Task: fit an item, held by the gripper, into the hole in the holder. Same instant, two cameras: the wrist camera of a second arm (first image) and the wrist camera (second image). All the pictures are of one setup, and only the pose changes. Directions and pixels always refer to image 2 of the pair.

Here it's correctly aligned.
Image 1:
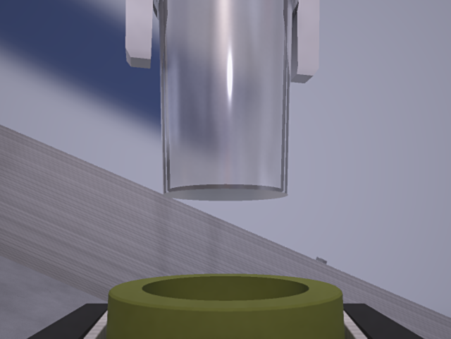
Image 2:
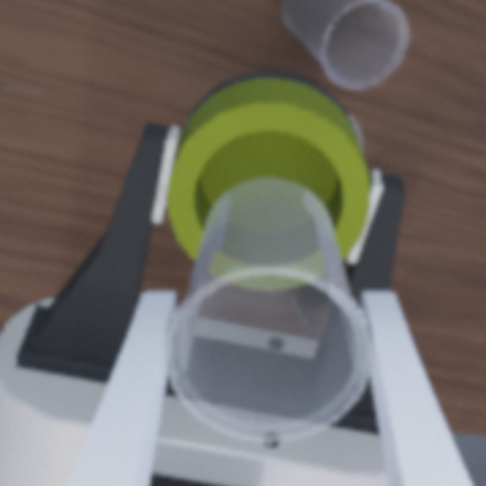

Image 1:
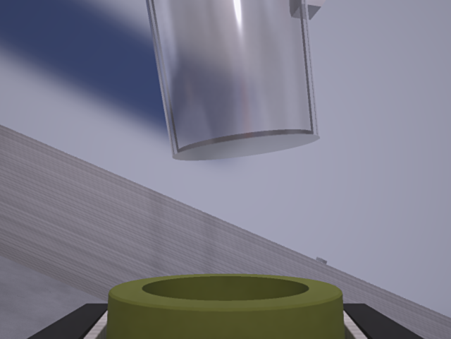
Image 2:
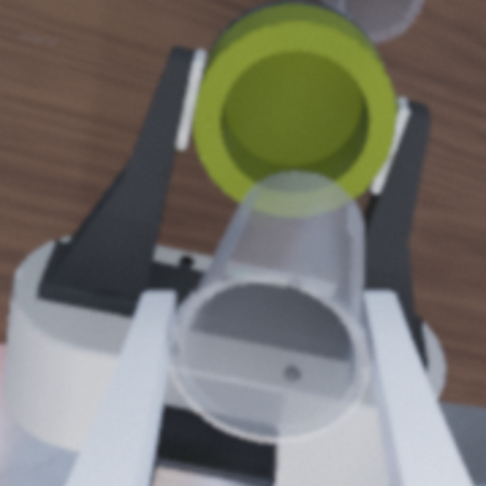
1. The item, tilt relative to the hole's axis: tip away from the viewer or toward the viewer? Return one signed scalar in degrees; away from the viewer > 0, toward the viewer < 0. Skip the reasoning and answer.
-3
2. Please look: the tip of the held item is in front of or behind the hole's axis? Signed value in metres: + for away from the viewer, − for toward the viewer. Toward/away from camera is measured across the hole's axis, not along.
0.015
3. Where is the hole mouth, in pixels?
(295, 124)

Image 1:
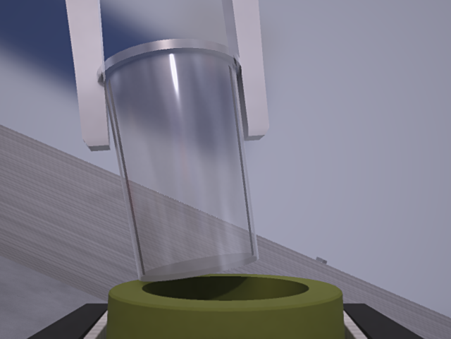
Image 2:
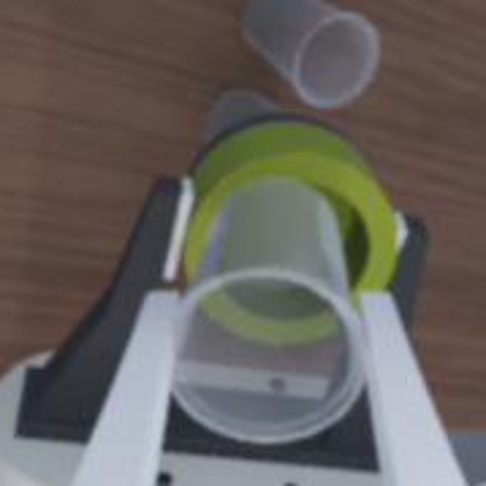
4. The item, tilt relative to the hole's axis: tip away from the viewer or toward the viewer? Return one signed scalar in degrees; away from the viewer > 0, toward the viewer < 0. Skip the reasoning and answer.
3
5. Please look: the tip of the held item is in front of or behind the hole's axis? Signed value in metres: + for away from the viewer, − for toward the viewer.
-0.008
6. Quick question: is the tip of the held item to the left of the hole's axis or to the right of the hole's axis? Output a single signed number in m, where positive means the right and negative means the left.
-0.003
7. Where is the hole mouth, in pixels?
(292, 254)

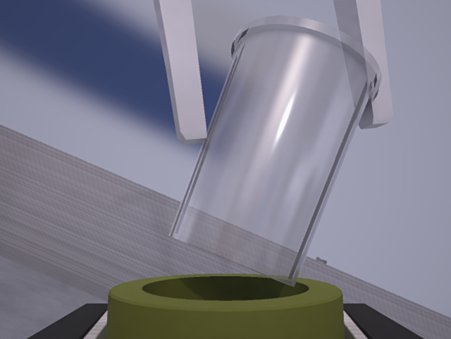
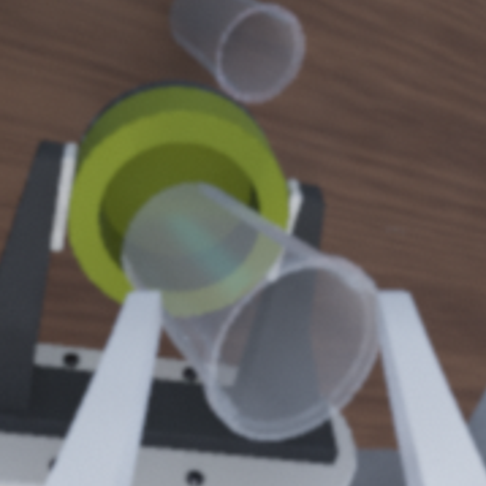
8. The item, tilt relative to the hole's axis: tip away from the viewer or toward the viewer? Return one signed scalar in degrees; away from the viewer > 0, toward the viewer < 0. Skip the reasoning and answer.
-4
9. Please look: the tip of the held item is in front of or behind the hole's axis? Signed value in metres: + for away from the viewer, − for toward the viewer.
0.003
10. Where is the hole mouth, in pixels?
(180, 219)

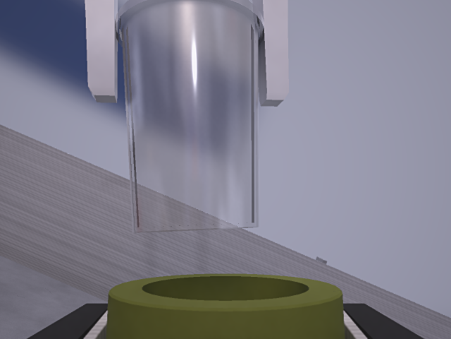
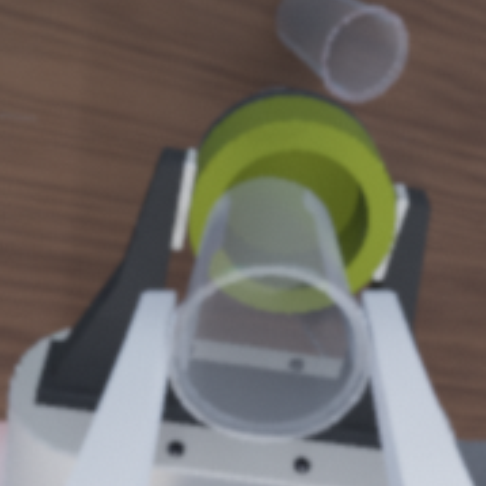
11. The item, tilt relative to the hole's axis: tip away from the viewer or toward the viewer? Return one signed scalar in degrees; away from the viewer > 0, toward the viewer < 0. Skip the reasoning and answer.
0
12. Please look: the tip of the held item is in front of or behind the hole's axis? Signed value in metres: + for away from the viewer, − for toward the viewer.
-0.003
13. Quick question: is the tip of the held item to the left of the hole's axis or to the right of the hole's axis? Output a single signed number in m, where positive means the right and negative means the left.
-0.006
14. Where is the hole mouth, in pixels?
(293, 222)

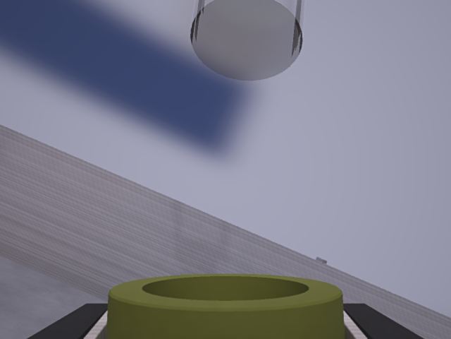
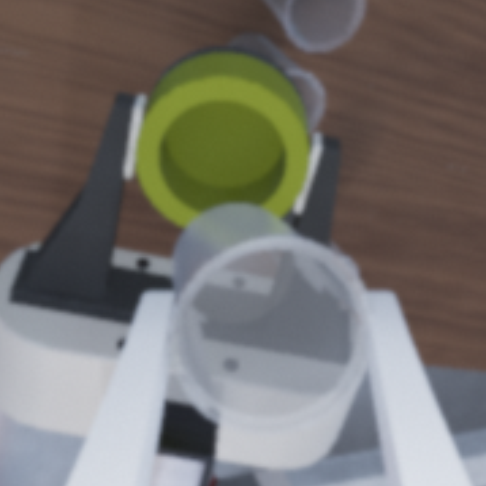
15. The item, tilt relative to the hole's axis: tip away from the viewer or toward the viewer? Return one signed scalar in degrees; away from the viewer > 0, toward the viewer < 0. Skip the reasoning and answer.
17
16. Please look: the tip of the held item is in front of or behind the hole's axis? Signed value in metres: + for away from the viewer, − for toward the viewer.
-0.002
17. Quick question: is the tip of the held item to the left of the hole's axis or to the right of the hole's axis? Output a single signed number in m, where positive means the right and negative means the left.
0.005
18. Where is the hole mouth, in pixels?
(222, 160)
